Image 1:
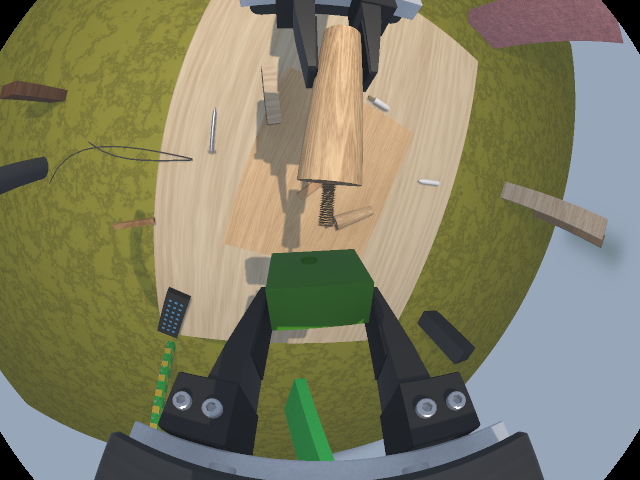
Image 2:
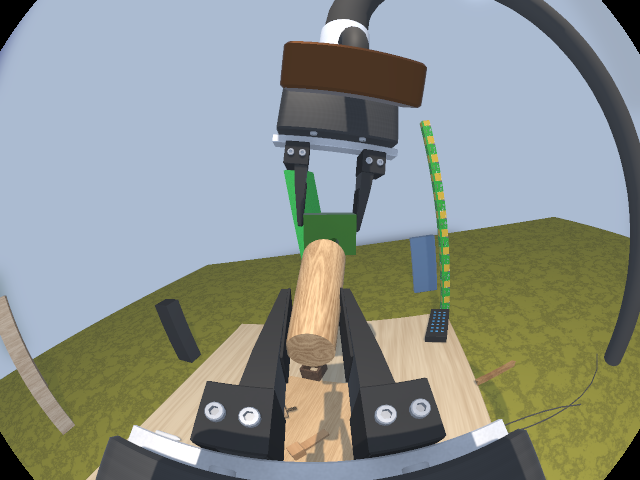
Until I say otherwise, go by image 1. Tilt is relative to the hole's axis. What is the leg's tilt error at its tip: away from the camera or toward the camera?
The tip is off by 10° toward the camera.
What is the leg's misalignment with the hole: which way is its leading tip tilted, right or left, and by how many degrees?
Left, 6 degrees
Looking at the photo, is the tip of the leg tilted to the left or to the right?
To the left.
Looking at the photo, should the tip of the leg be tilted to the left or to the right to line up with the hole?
To the right.
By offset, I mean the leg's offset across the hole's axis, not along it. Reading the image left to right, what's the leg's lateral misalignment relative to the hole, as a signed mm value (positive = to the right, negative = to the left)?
+6 mm
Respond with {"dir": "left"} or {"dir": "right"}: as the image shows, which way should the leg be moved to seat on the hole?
{"dir": "left"}
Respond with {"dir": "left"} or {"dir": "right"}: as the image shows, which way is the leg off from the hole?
{"dir": "right"}
